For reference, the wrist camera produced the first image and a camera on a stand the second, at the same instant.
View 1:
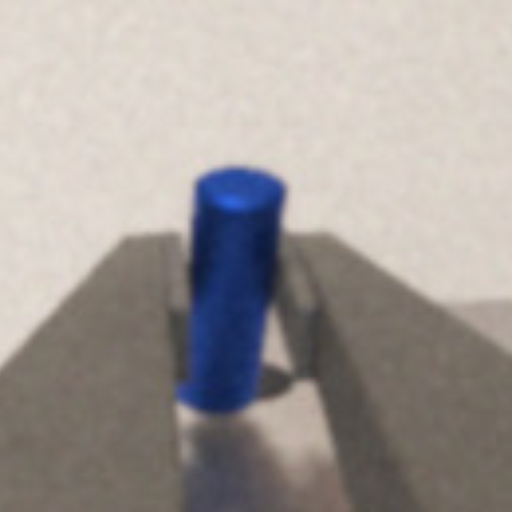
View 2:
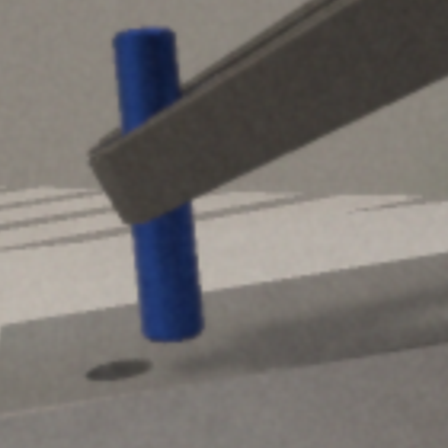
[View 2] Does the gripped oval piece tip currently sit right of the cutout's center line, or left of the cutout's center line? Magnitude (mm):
Right, 6.4 mm

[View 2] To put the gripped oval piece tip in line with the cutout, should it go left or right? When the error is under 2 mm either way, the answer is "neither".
Left

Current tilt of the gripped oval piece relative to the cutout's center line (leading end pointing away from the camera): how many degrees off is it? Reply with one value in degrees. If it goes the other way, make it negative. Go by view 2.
-3

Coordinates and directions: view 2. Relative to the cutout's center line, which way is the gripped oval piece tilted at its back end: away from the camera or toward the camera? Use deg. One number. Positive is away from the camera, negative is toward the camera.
3

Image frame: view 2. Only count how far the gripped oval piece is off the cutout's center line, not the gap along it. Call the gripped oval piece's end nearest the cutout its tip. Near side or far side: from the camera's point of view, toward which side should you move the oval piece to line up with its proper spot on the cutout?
Far side

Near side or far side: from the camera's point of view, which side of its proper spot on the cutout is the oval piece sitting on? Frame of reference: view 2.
Near side

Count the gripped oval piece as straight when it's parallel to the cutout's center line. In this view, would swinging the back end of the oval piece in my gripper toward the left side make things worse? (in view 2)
No

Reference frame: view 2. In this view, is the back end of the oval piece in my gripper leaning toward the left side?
No
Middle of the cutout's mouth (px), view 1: [251, 381]
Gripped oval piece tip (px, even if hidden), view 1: [215, 398]
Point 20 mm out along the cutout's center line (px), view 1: [259, 258]
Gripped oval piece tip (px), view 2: [174, 337]
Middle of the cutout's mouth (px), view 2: [119, 369]
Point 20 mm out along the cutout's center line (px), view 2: [92, 192]
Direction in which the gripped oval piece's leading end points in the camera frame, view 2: [0.10, 0.99, 0.01]
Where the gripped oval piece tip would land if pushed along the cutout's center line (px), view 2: [178, 368]
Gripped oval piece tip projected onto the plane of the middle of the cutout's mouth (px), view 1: [214, 418]
